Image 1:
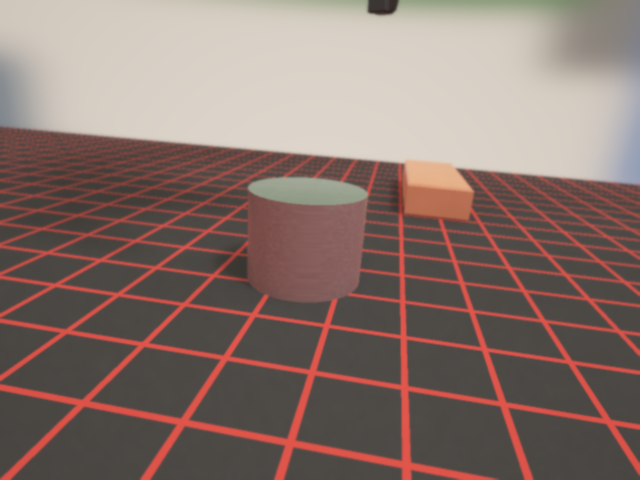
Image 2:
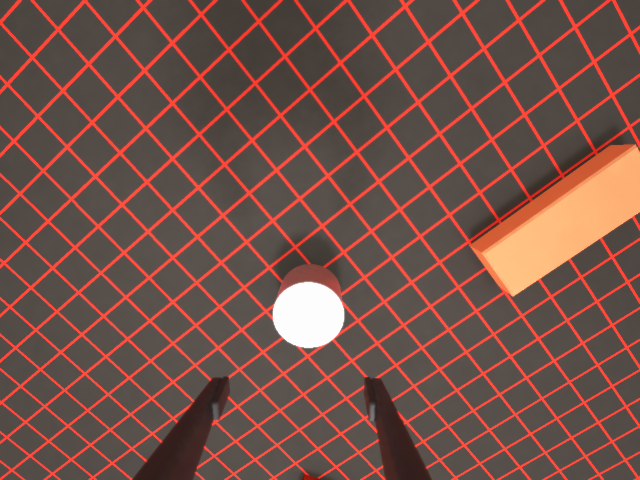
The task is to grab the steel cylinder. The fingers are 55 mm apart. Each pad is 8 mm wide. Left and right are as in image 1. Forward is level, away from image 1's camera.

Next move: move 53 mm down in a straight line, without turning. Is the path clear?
Yes.
